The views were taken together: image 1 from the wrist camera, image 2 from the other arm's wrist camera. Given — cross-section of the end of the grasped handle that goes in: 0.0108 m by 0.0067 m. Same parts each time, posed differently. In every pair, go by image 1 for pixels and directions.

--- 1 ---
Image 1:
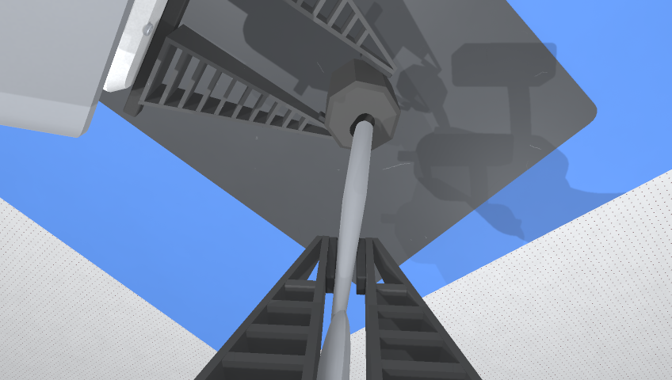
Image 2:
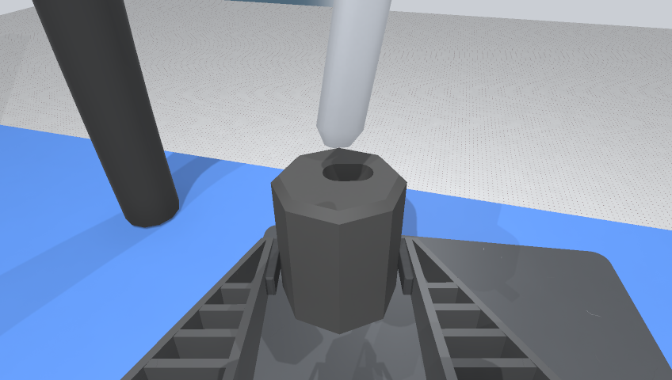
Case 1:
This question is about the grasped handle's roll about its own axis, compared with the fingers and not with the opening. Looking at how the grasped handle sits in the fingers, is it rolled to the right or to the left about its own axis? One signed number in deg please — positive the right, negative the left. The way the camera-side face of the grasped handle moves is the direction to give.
12
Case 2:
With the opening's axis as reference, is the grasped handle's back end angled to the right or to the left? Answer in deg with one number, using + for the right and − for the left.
-7
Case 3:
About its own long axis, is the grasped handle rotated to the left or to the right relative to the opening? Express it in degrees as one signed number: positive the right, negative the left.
-22
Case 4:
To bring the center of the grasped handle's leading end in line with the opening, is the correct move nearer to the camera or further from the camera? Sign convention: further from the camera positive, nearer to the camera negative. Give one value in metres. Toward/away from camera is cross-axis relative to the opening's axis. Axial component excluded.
0.003
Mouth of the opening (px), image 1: (362, 126)

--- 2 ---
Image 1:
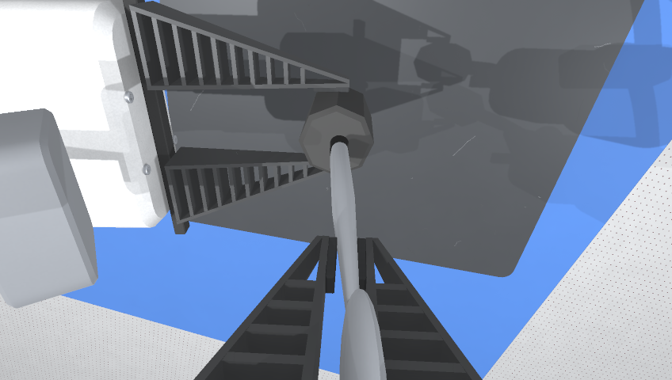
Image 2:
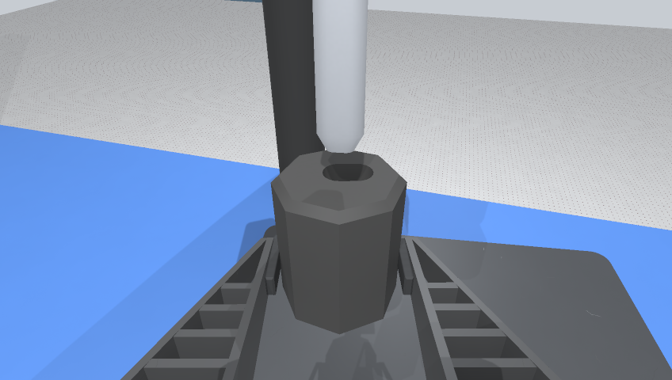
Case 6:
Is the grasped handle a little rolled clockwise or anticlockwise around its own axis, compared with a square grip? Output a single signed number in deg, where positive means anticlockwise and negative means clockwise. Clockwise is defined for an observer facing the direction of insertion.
-8
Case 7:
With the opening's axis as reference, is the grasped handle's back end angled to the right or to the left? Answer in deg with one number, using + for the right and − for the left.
4
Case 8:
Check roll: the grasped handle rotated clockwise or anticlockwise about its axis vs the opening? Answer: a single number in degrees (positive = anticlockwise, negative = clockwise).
-8
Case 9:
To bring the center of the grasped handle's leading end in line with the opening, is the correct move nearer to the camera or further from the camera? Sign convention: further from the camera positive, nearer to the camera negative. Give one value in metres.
0.002
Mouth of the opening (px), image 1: (339, 148)

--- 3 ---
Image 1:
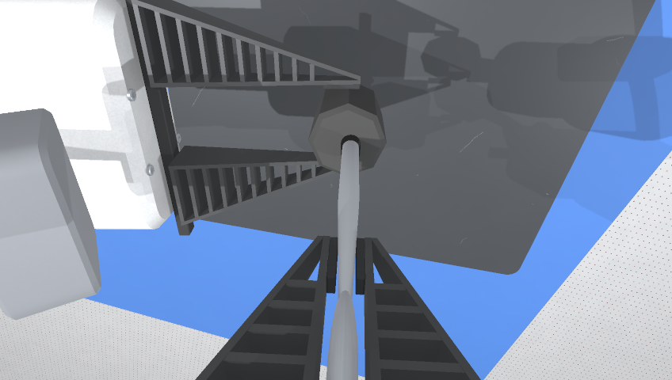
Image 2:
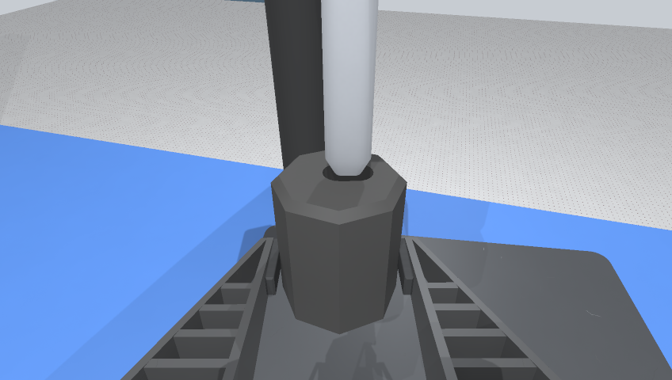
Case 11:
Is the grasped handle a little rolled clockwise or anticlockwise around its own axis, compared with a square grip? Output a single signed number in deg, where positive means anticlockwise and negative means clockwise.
0
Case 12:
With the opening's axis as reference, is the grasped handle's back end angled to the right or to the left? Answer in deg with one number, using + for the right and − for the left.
0
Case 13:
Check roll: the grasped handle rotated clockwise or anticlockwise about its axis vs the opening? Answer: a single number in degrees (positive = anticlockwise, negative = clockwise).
0
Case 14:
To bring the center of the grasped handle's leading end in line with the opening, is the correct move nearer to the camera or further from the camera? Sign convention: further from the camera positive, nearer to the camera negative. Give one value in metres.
0.000
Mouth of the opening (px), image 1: (350, 148)

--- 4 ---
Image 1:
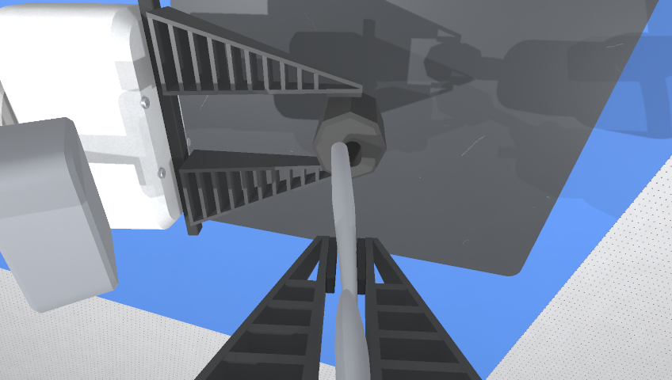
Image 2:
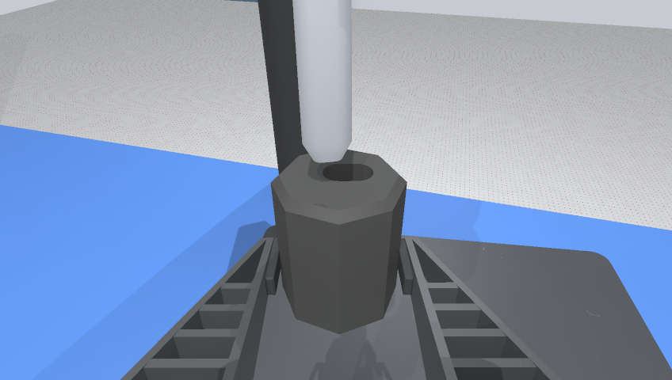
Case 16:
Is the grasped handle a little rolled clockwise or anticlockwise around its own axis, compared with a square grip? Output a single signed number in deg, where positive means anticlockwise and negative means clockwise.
11
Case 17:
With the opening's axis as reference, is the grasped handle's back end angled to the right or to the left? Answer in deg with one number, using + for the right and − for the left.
5
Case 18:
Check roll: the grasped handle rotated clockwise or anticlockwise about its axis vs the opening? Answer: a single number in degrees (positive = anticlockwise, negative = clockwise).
11
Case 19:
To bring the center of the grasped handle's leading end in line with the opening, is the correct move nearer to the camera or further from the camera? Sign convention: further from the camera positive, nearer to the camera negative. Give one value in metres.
0.004
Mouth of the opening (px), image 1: (352, 154)
